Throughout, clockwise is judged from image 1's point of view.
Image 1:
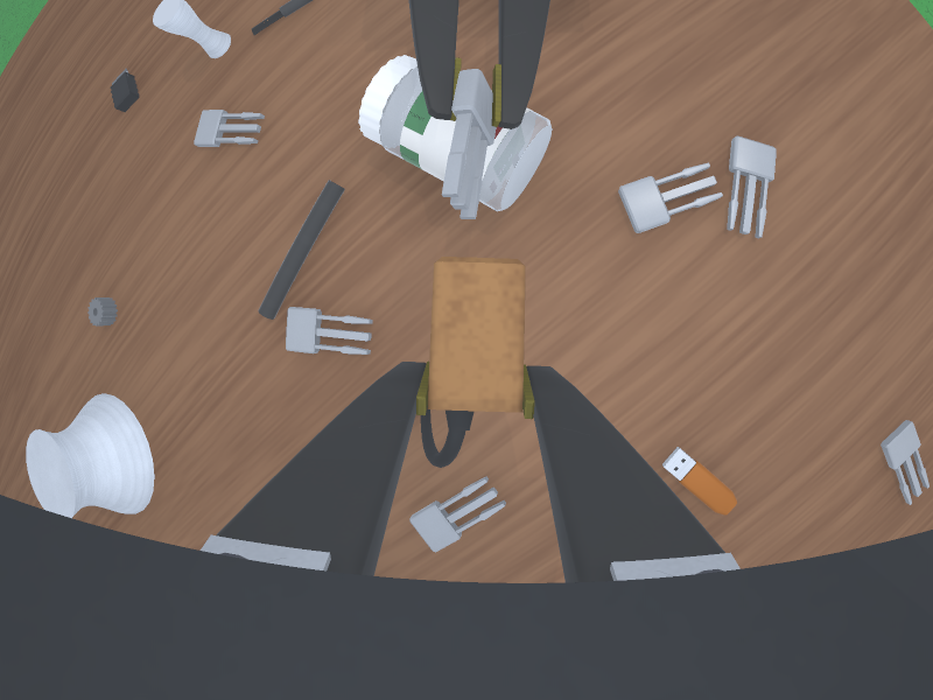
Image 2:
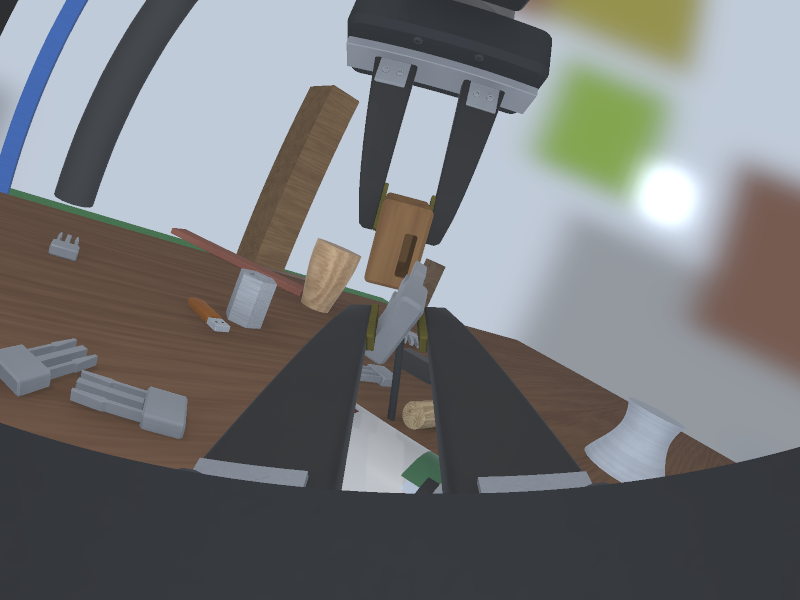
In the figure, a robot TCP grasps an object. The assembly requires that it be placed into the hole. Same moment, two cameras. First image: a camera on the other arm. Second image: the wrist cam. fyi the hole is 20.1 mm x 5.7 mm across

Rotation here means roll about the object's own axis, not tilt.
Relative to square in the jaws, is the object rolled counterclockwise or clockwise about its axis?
counterclockwise
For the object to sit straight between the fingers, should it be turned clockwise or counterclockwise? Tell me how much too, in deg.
clockwise, 32 deg
